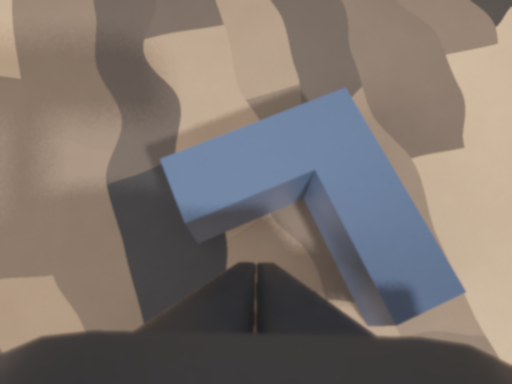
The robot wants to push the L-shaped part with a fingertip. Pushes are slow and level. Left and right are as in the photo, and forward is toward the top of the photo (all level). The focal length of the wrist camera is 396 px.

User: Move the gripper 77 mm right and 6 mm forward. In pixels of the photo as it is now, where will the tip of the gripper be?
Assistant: (499, 247)

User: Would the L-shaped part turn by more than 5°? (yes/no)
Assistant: yes
